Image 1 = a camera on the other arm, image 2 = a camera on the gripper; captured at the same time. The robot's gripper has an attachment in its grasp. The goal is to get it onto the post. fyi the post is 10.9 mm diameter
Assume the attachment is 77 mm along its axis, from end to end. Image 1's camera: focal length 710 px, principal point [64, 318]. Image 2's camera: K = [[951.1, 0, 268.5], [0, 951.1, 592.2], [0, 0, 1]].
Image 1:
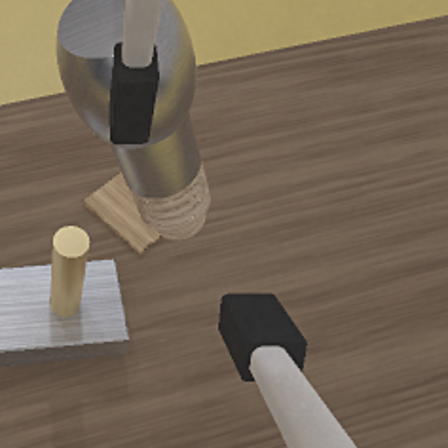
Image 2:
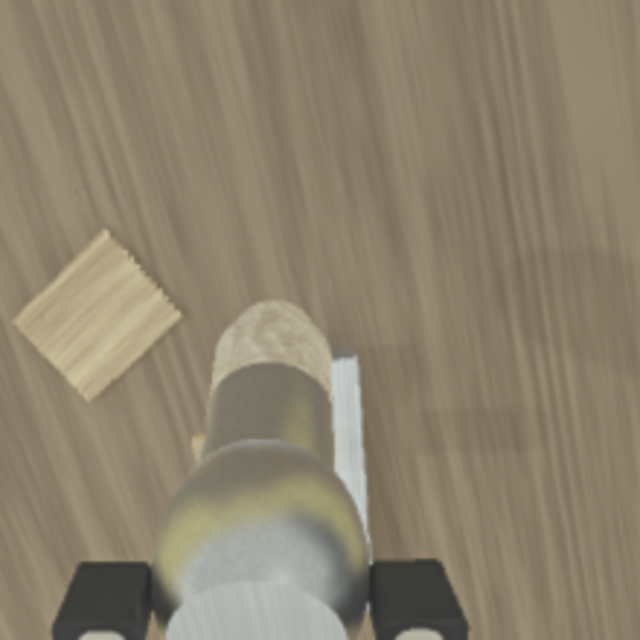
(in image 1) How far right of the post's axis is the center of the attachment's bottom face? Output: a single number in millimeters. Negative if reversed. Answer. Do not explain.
29.9
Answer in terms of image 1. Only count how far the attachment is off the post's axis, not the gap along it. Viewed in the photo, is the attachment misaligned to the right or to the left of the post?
Right
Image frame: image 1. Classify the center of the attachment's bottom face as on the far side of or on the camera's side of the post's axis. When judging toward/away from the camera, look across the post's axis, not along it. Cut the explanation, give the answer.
Far side
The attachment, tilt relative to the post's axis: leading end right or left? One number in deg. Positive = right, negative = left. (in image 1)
21.7
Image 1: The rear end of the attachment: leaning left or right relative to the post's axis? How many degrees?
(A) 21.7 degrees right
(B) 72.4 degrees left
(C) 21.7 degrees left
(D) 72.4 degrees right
C
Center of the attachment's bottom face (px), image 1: [179, 218]
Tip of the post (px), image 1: [71, 241]
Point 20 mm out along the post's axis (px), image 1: [75, 203]
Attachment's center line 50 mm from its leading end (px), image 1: [140, 103]
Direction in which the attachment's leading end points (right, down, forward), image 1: [0.33, 0.44, 0.84]
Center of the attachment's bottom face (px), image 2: [274, 338]
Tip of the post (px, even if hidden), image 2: [306, 501]
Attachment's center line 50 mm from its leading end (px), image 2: [264, 512]
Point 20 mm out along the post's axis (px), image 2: [311, 535]
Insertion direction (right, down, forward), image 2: [-0.01, -0.39, 0.92]
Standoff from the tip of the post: 2.9 mm
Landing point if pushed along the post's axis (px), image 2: [274, 336]
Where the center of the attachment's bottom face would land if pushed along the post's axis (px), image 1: [177, 223]
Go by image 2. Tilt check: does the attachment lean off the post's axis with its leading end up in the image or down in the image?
Up
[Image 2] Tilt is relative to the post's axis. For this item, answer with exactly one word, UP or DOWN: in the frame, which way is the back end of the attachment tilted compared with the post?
DOWN
